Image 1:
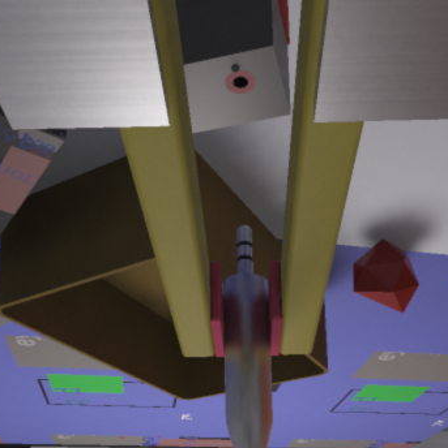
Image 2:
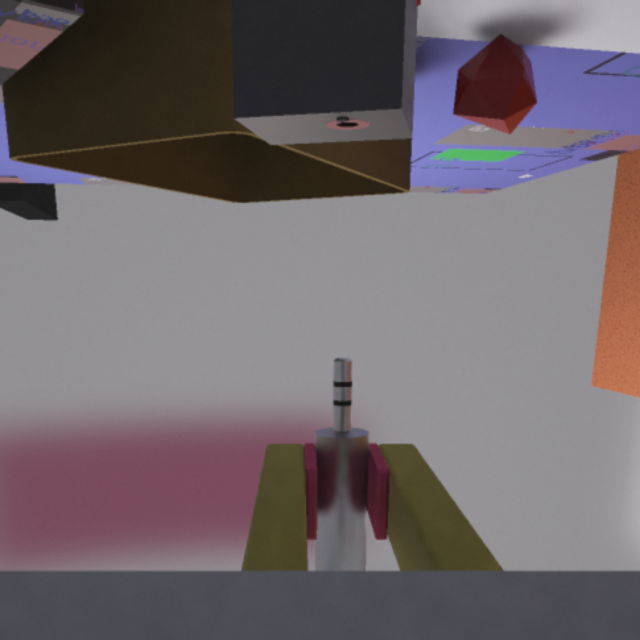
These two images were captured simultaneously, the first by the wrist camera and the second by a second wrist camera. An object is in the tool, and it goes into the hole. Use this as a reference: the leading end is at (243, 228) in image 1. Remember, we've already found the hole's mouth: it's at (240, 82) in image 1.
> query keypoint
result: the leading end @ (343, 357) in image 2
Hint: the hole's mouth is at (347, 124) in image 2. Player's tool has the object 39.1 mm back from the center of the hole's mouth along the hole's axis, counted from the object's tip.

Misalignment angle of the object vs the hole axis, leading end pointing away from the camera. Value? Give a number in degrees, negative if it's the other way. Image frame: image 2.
0
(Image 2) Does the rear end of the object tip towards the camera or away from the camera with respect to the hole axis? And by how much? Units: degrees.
0°
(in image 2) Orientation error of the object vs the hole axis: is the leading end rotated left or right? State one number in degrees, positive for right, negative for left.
0
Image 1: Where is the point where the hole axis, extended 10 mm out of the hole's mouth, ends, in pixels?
(241, 118)
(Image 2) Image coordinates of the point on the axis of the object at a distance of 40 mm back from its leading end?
(340, 559)
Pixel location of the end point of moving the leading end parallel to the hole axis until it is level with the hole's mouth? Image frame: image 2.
(347, 124)
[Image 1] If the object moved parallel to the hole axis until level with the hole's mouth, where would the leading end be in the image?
(240, 82)
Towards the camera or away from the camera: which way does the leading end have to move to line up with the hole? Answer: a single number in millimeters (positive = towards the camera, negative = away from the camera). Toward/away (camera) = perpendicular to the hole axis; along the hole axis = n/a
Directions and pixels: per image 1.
0.0
